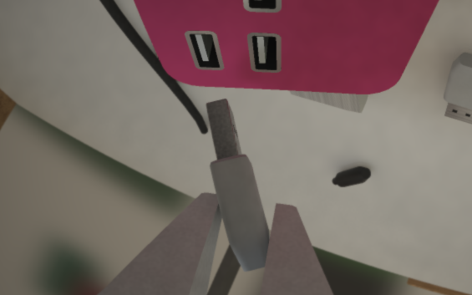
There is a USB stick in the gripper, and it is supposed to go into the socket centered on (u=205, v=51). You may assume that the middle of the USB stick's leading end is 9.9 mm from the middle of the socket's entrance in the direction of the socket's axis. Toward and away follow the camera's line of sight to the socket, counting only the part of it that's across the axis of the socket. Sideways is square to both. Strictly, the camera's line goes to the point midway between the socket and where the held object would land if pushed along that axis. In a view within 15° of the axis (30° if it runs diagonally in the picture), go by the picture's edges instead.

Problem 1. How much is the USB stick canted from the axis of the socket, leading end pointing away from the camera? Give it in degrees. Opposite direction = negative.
-8
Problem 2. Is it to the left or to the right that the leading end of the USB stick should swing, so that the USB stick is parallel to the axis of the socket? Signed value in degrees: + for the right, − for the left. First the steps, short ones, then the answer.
Leading end at (219, 108)
30 mm back along its center line: (253, 246)
If it were straight, that would be at (205, 250)
The difference has a component of 49.6 px to the right
At about 4.99 px/mm, that's 49.6 / 4.99 = 9.9 mm
Its tail end leans asin(9.9 / 30) = 19° that way, so its leading end points to the left
So: 19
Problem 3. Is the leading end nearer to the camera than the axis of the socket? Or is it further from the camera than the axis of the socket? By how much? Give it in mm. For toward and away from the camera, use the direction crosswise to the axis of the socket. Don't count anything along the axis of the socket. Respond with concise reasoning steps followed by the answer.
Leading end at (219, 108), socket at (205, 51)
Gap along the axis ≈ 9.9 mm
Pushed straight in, it lands at (226, 69)
Its miss has a component of 13.4 px further from the camera
Scale that way ≈ 2.47 px/mm
Offset = 13.4 / 2.47 = 5.4 mm
So: 5.4 mm further
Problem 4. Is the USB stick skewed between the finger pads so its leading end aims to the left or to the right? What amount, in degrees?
22° left
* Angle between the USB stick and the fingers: 43°
